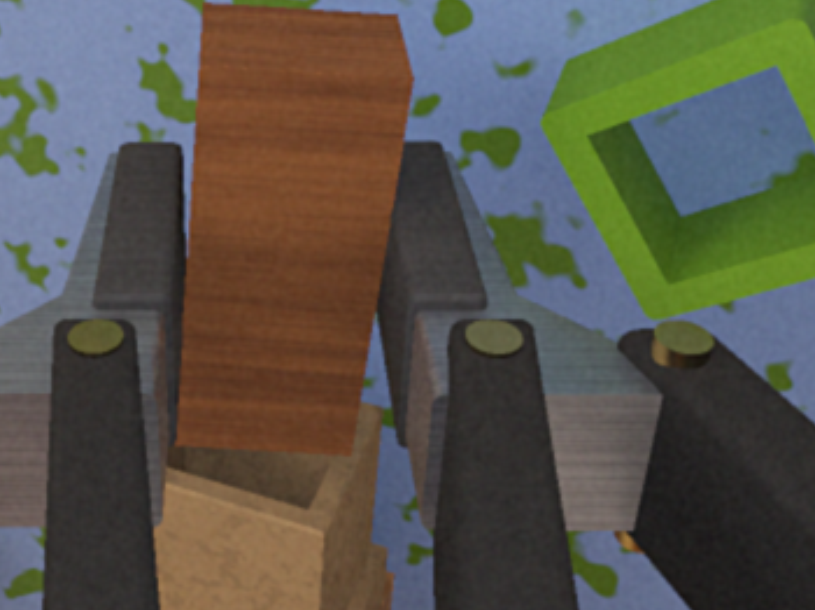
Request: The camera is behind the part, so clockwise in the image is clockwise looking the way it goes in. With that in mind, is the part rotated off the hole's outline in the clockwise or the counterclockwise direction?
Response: It's rotated off in the counterclockwise direction.

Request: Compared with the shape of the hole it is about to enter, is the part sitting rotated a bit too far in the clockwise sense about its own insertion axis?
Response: No

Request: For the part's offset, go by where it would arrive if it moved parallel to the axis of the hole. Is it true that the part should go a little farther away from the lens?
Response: Yes

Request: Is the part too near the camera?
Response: Yes

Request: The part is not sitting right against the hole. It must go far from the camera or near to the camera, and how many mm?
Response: Far from the camera, by 4 mm.

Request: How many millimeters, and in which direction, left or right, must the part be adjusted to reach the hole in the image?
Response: 2 mm, left

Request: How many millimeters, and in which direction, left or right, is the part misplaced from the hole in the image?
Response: 2 mm, right

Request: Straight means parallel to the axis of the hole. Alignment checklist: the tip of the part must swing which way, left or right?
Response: right

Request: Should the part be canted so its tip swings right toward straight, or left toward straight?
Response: Right

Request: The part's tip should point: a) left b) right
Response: b
